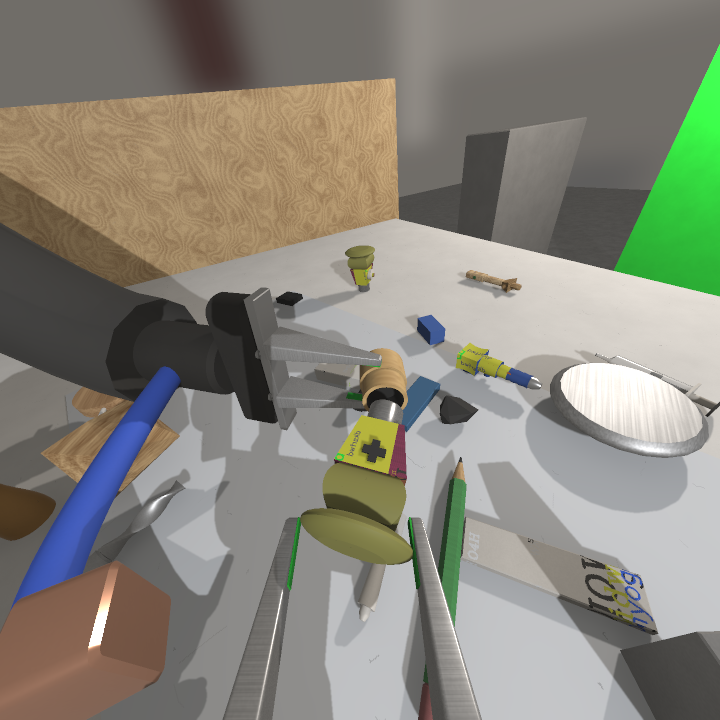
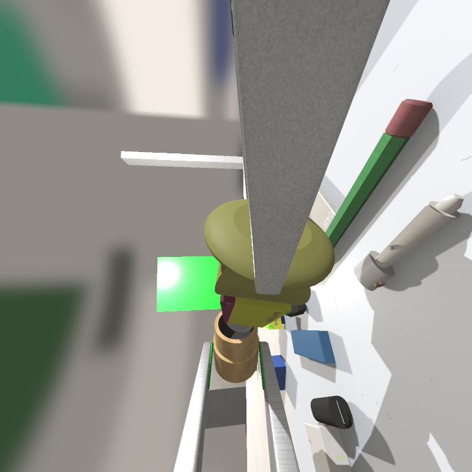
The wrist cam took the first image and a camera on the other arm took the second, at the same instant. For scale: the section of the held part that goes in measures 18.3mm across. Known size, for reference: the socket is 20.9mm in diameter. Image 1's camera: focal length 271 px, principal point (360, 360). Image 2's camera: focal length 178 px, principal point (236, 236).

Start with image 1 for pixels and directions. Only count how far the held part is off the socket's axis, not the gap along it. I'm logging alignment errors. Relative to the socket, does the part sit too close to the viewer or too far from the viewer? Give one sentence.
It sits too far from the viewer.

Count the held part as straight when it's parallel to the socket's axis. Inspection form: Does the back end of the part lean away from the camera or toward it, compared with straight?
The back end leans 7° away from the camera.

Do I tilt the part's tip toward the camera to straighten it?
No.

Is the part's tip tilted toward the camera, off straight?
Yes.

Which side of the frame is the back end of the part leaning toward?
Left

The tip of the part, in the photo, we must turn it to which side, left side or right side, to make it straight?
left

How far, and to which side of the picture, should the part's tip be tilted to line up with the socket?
17° to the left
